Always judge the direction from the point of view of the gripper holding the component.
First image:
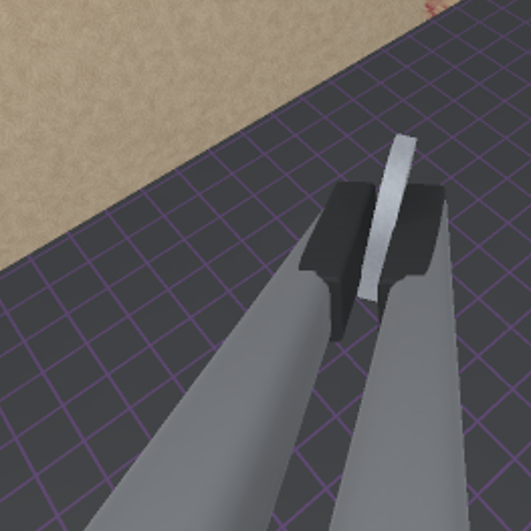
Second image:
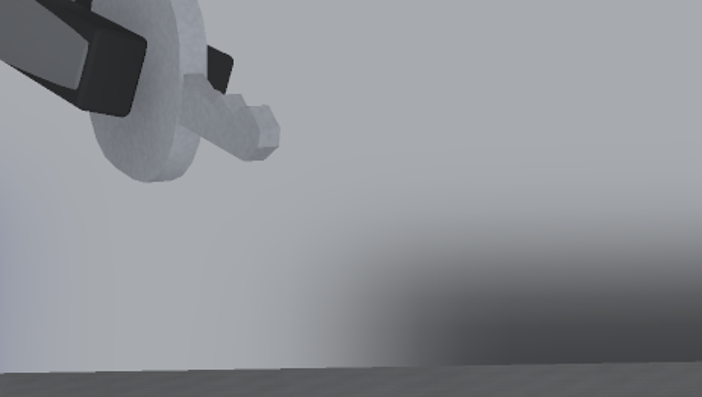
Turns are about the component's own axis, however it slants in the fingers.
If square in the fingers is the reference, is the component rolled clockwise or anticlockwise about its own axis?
Clockwise
